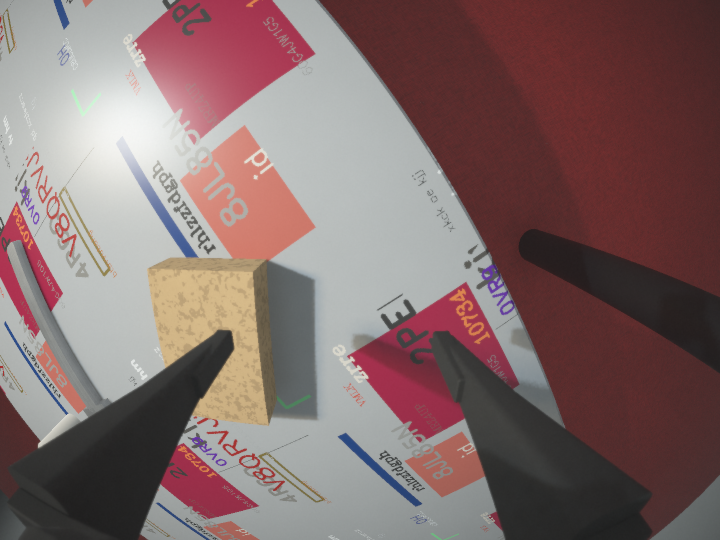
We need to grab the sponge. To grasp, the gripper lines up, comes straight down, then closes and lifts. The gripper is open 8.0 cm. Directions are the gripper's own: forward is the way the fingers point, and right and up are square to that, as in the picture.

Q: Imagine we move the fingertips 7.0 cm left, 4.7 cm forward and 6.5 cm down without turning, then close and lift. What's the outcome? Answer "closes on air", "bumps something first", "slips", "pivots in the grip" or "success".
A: success

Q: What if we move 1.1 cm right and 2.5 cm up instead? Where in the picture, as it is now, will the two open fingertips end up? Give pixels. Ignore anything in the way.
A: (252, 281) and (464, 281)

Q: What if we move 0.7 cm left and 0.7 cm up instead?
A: (216, 323) and (416, 325)

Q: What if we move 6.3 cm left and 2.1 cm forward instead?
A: (140, 314) and (284, 320)

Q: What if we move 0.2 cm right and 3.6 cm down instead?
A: (251, 409) and (428, 410)

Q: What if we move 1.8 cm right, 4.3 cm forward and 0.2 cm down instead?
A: (294, 307) and (446, 306)

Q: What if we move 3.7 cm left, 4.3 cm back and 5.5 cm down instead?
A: (151, 489) and (338, 516)

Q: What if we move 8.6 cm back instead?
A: (123, 512) and (517, 531)
